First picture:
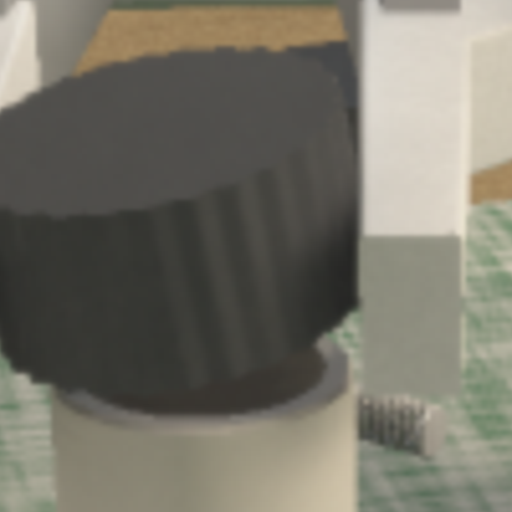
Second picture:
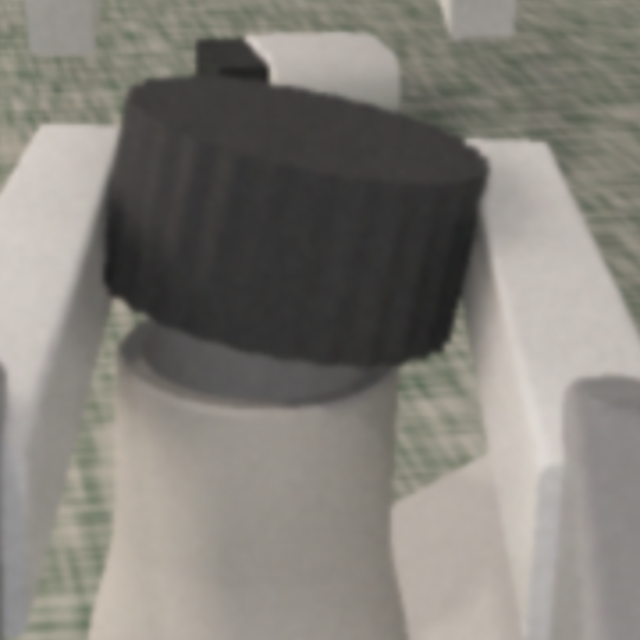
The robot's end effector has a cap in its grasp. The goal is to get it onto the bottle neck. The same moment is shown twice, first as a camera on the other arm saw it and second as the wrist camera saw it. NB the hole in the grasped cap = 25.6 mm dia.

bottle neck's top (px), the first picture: [201, 367]
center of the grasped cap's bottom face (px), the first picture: [185, 301]
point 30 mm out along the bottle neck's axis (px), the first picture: [190, 3]
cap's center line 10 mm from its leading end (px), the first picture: [160, 188]
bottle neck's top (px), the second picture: [258, 350]
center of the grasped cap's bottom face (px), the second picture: [273, 297]
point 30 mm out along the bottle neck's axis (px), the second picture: [269, 12]
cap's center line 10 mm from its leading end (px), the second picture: [297, 186]
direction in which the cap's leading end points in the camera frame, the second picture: [-0.20, 0.95, 0.22]
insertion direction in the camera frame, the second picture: [-0.04, 0.95, 0.31]
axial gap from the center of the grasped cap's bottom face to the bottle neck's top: 5 mm
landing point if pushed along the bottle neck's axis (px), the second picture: [271, 355]
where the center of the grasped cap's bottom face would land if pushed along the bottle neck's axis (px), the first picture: [187, 362]

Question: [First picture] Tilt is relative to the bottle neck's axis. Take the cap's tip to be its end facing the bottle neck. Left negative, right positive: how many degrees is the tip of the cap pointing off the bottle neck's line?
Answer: 10°

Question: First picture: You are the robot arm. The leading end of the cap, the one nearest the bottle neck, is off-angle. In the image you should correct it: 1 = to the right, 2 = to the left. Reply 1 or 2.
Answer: 2

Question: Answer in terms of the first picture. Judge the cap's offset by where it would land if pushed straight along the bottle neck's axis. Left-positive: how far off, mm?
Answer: 1 mm

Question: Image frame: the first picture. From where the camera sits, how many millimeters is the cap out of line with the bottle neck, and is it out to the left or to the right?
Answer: 1 mm, to the left

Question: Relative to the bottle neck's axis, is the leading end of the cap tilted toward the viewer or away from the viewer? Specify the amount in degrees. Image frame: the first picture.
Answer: away, 4°

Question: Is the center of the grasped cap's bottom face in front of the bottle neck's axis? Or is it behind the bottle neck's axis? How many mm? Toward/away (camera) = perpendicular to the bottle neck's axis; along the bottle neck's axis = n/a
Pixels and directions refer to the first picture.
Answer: behind, 1 mm

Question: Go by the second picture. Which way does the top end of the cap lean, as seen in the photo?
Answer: Right

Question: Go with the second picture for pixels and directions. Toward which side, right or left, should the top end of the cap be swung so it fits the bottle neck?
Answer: left
